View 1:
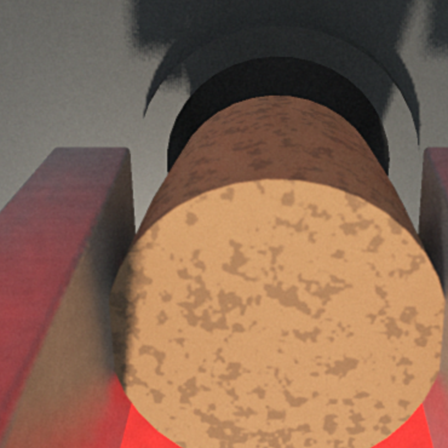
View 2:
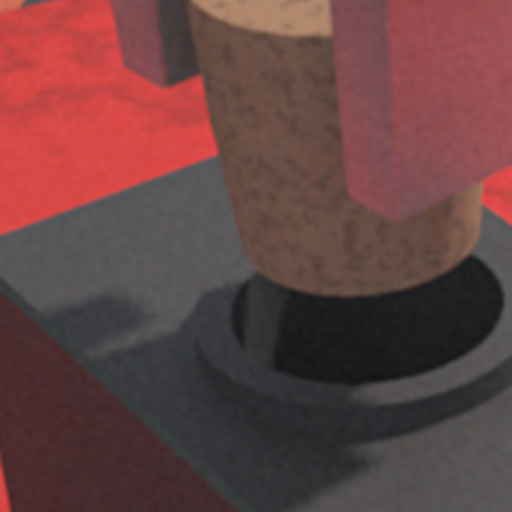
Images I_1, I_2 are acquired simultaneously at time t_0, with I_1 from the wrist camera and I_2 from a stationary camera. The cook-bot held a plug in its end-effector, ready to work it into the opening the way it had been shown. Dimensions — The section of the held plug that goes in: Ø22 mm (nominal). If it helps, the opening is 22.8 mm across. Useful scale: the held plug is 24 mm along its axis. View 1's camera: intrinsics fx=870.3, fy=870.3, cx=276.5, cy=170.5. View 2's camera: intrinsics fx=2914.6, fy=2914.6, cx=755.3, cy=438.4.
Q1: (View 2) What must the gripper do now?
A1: It's lined up and straight, so slide it straight in.
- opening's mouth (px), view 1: x=278, y=164
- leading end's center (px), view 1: x=276, y=194
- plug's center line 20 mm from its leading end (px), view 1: x=276, y=304
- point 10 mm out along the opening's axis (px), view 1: x=278, y=205
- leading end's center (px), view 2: x=361, y=229
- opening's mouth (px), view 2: x=367, y=305
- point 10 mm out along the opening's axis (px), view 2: x=357, y=203
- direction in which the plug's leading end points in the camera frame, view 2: [0.01, 0.81, 0.59]
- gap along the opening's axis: 8 mm
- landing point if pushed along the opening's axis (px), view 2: x=368, y=306
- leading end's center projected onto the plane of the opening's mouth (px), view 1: x=276, y=165
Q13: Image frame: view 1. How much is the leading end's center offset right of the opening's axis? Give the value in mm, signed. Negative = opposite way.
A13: 0
